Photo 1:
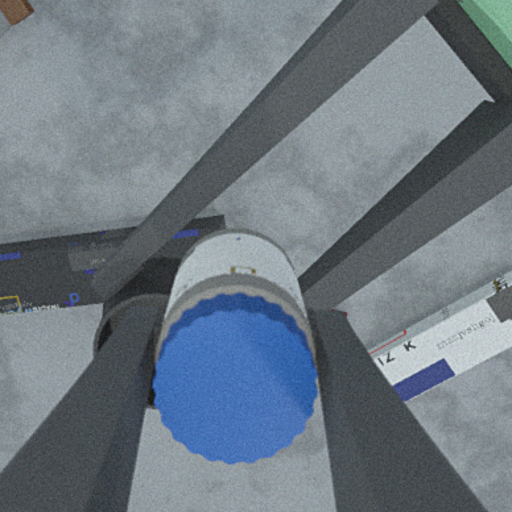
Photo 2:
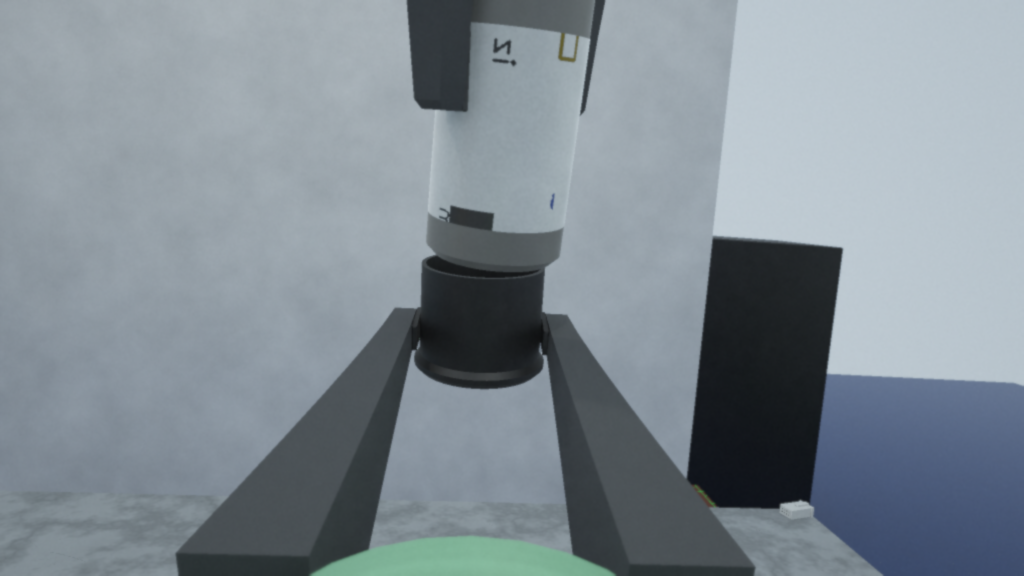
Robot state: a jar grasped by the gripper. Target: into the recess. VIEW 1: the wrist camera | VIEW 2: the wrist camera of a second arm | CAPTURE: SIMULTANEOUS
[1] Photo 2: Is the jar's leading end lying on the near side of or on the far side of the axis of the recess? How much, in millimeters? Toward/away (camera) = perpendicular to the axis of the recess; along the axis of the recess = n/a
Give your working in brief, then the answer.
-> Photo 2: leading end at (492,254), recess at (483,264)
Photo 1: leading end at (236,285), recess at (155,352)
Let g be the gap along the axis, d the offset away from photo 2's camera, and s the offset to the right in photo 2
s ≈ 2.2 mm
In photo 2 it looks 2.4 mm out along the axis: 0.98 g + 0.22 d = 2.4
In photo 1 it looks -21.6 mm out along the axis: 0.41 g + 0.75 d - 0.51 s = -21.6
Solving: g = 9.8 mm, d = -32.6 mm
Answer: 32.6 mm to the near side
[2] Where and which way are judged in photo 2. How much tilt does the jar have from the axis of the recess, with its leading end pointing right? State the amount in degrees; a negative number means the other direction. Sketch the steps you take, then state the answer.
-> Leading end at (492,254)
50 mm back along its center line: (516,28)
If it were straight, that would be at (503,28)
The difference has a component of 12.6 px right
At about 4.66 px/mm, that's 12.6 / 4.66 = 2.7 mm
Its rear end leans asin(2.7 / 50) = 3° that way, so its leading end points left
Answer: -3
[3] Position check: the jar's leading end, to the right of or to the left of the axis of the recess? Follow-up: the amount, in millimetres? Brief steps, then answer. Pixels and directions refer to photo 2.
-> Leading end at (492,254), recess at (483,264)
Gap along the axis ≈ 9.6 mm
Pushed straight in, it lands at (490,293)
Its miss has a component of 8.2 px right
Scale that way ≈ 3.83 px/mm
Offset = 8.2 / 3.83 = 2.1 mm
Answer: 2.1 mm right
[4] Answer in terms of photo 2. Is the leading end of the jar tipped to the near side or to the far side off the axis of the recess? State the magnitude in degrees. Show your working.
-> If it were straight, the jar would be seen about 78° from end-on
It's seen about 75° from end-on
Its rear end leans 78 - 75 = 3° to the near side, so its leading end points to the far side
Answer: 3° to the far side
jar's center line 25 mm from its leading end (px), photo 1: (236,312)
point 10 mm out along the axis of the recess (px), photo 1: (152,367)
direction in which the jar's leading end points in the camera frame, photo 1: [-0.02, -0.23, 0.97]
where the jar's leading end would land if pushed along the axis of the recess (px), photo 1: (236,273)
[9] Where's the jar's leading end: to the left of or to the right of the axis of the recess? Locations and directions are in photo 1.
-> right
